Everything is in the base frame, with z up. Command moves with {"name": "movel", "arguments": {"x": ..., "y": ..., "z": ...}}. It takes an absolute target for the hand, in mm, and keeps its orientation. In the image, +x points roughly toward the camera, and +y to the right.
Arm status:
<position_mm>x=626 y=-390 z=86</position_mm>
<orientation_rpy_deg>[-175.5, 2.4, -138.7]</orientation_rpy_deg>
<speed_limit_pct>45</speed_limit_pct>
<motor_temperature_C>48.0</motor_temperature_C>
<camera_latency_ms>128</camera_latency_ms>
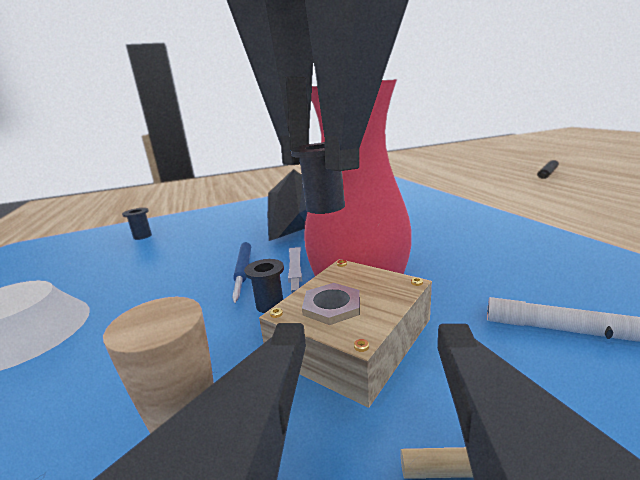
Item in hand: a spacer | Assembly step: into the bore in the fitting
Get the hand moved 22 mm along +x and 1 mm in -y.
{"name": "movel", "arguments": {"x": 648, "y": -391, "z": 86}}
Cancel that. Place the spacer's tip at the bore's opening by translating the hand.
{"name": "movel", "arguments": {"x": 631, "y": -390, "z": 44}}
